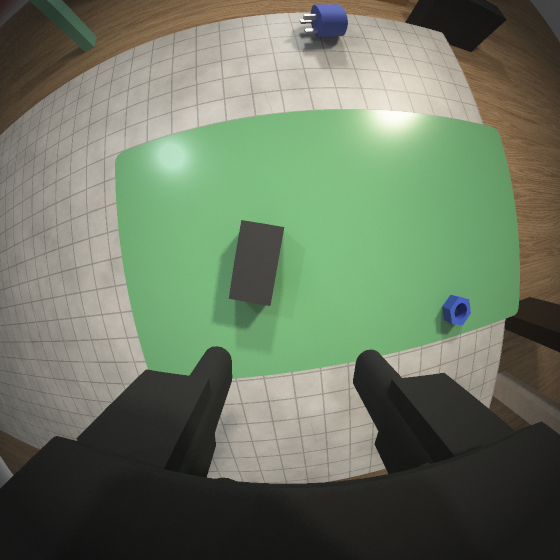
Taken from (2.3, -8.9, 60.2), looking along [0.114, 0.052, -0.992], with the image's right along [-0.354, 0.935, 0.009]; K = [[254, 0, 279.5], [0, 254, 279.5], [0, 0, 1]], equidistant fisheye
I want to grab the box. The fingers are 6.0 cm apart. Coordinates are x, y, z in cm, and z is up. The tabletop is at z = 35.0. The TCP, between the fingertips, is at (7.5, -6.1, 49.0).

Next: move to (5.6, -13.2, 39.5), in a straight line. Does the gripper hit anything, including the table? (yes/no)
no

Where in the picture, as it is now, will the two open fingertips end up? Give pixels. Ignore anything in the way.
(182, 267) and (250, 269)

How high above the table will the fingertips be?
4.5 cm
